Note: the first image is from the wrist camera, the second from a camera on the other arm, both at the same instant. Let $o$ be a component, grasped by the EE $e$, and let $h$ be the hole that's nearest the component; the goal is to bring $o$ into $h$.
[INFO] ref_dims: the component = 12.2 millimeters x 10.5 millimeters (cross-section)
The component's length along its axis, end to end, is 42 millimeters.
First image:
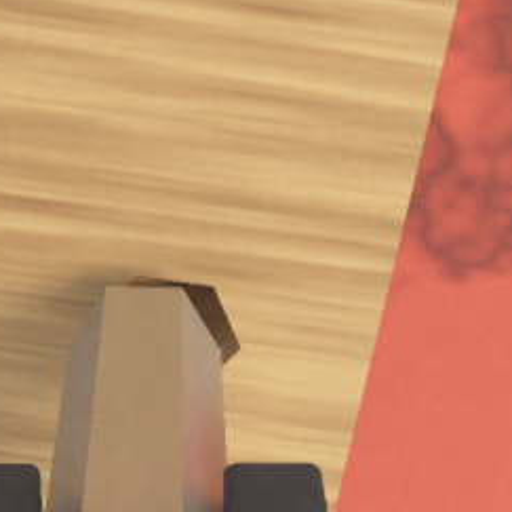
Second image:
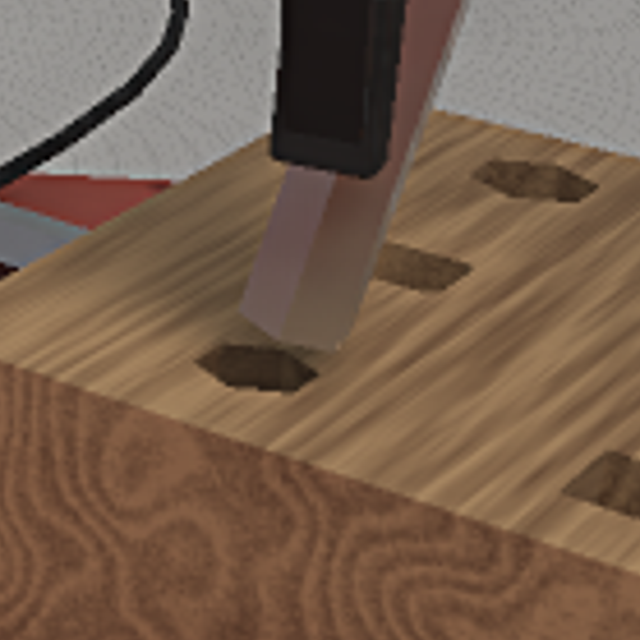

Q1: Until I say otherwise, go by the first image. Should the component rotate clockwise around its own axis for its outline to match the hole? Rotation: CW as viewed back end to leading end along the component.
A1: Yes
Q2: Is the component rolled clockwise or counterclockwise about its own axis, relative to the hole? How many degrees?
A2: Counterclockwise, 10 degrees
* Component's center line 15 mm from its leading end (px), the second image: (338, 197)
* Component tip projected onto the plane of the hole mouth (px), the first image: (143, 308)
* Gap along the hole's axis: 5.3 mm
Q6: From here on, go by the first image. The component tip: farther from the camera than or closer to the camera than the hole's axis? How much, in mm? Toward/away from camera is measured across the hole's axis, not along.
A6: Closer, 3.0 mm
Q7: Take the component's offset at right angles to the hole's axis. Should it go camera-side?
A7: No.
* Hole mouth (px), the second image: (256, 368)
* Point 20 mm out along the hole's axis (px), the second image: (275, 191)
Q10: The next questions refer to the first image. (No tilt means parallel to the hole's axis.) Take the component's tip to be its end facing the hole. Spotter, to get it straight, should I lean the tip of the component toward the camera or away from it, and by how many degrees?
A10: Toward the camera, 11°
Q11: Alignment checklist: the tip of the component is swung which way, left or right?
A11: right
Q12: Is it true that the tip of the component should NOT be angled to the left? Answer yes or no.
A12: no
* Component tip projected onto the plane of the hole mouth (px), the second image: (288, 369)
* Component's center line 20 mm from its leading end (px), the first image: (137, 496)
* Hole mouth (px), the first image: (163, 337)
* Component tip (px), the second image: (293, 323)
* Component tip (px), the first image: (144, 350)
